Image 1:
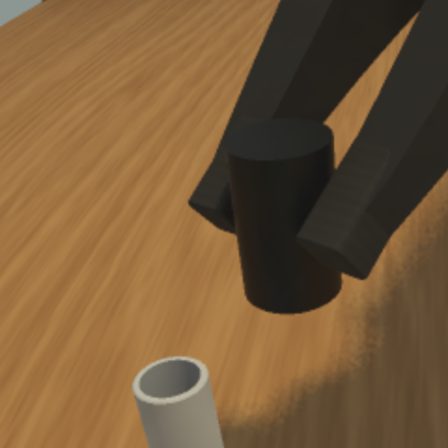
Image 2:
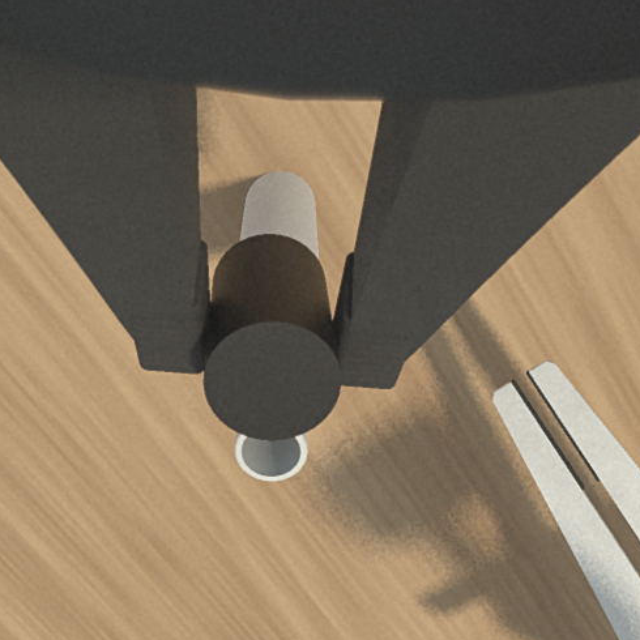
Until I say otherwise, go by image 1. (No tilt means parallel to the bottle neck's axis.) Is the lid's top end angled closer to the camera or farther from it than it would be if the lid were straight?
It's angled closer to the camera.

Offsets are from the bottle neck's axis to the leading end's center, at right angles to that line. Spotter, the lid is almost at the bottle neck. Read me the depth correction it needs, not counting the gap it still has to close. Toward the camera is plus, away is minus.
+20.0 mm

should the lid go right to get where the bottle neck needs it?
no

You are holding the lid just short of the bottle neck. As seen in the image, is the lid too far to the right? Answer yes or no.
Yes
